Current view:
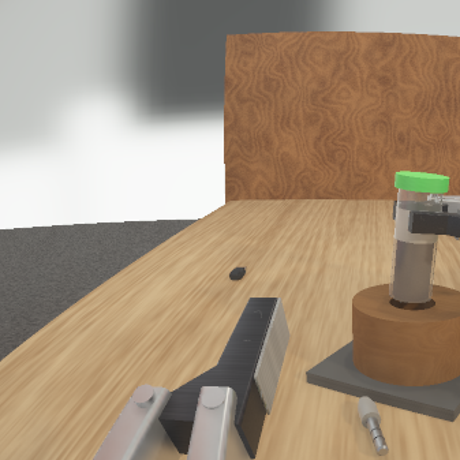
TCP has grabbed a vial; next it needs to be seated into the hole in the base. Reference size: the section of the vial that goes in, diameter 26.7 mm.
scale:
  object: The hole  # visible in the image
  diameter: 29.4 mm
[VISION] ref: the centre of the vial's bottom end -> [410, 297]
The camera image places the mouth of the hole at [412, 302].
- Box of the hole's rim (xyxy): [389, 294, 435, 310]
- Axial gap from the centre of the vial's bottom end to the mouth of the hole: 3.7 mm
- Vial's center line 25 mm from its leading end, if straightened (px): [411, 258]
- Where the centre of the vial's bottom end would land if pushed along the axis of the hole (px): [410, 302]
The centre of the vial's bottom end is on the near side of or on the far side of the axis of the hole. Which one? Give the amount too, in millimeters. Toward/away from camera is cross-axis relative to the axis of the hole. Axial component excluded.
Hard to tell from this view: somewhere between 6.0 mm to the near side and 6.0 mm to the far side. I'd look again from closer, or from another side.
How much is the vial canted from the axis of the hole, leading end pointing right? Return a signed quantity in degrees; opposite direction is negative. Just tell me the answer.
-3.3
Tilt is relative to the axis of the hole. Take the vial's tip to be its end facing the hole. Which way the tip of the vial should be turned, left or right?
It should be turned to the right.
